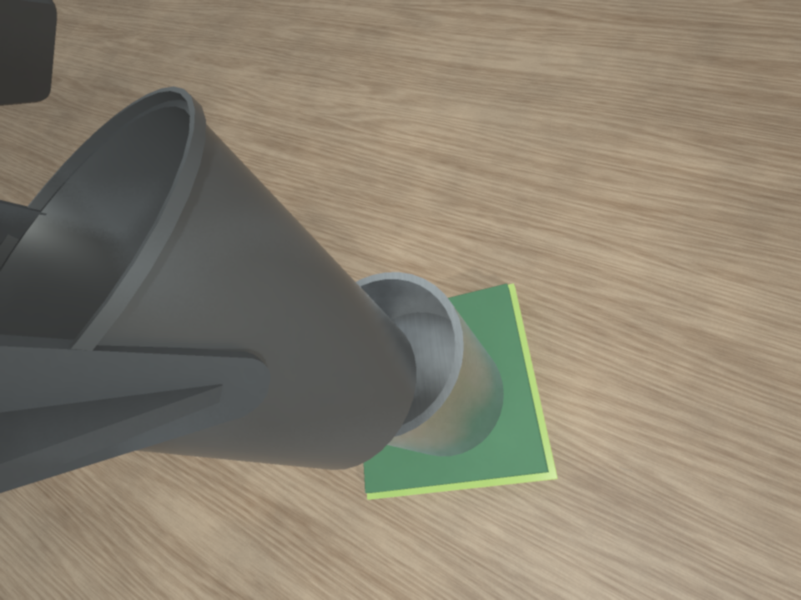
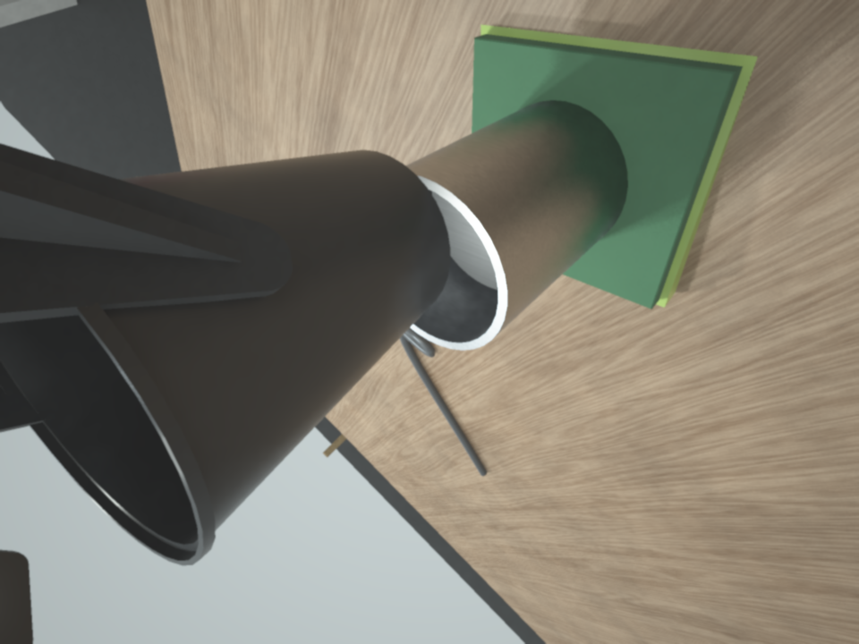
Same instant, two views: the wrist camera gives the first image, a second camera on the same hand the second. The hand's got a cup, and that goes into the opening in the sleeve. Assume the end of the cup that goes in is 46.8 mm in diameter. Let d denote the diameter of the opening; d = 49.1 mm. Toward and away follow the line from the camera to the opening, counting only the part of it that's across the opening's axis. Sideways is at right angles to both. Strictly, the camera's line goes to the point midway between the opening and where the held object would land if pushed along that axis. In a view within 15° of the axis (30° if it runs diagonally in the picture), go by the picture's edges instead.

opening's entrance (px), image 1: (379, 350)
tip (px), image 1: (347, 387)
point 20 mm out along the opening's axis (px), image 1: (349, 330)
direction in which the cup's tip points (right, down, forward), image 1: [0.51, 0.43, 0.74]
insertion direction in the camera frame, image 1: [0.36, 0.35, 0.86]
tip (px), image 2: (376, 239)
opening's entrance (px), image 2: (425, 269)
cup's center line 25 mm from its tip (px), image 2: (312, 272)
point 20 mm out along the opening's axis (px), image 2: (374, 304)
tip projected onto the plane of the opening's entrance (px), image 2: (392, 229)
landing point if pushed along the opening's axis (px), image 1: (357, 391)

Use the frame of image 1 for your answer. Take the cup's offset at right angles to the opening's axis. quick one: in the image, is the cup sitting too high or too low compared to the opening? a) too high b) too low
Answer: b

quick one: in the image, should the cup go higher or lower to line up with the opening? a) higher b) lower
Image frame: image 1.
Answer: a

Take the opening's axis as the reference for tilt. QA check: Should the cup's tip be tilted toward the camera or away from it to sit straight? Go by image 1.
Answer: The tip should be tilted 12° away from the camera.

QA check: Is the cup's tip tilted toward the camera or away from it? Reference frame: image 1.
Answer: The tip is tilted 12° toward the camera.

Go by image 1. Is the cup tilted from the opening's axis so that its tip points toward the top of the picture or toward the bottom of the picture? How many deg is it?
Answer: 1° down
